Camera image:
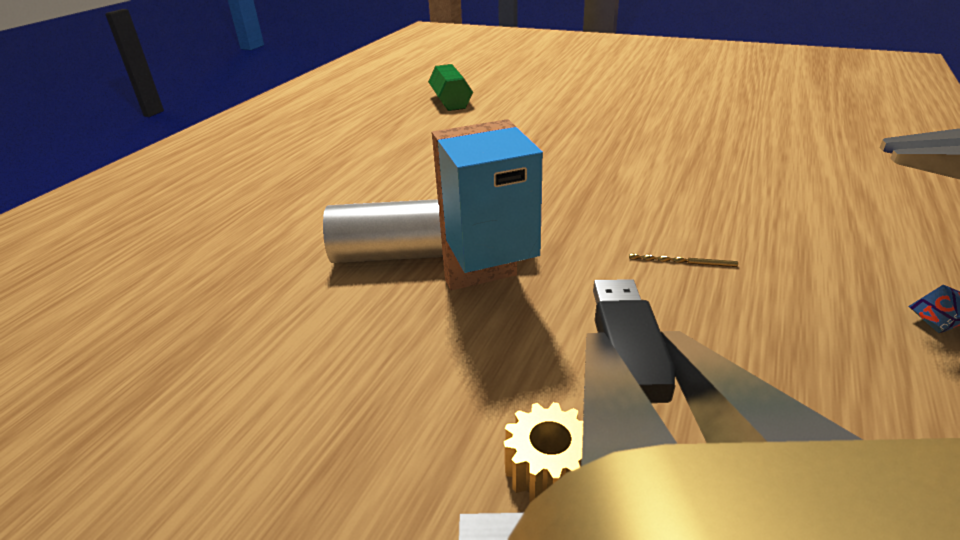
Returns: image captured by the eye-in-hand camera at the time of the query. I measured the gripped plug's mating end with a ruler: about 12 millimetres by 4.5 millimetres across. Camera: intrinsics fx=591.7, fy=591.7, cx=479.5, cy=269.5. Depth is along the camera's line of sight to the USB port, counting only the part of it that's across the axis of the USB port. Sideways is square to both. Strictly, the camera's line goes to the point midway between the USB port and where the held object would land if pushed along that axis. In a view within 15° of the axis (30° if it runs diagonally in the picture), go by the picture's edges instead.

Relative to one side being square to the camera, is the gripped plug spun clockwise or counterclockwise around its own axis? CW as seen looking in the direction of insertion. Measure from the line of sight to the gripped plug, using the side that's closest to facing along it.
clockwise
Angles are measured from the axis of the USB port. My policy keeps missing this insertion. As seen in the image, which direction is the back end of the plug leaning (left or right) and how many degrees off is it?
Left, 15 degrees
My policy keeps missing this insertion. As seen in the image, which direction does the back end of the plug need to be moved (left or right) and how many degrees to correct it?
Right, 15 degrees
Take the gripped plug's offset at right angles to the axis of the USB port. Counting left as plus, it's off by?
-2 mm
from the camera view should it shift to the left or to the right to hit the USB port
to the left
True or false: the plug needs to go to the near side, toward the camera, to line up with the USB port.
True
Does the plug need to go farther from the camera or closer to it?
Closer to the camera, by 7 mm.
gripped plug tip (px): x=613, y=285
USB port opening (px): x=510, y=177
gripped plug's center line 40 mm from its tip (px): x=644, y=382
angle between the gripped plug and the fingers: 15°
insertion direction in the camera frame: [-0.32, -0.53, 0.79]
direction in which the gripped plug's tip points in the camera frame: [-0.01, -0.58, 0.81]
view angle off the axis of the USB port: 33°
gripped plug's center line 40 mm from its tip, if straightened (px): x=692, y=373
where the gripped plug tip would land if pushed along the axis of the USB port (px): x=523, y=184
